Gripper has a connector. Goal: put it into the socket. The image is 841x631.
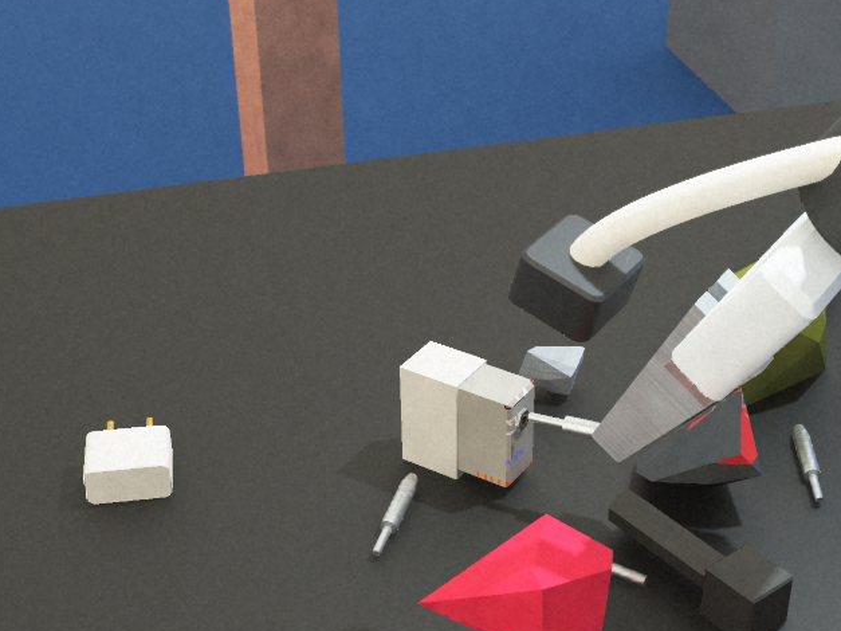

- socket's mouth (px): (524, 420)
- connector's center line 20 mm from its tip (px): (569, 425)
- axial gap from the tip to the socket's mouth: 3 mm
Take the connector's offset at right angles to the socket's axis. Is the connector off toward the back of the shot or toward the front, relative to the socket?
Toward the front
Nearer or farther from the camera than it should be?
nearer
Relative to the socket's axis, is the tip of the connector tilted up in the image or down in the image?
down
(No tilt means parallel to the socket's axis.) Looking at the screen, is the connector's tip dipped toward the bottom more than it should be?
Yes
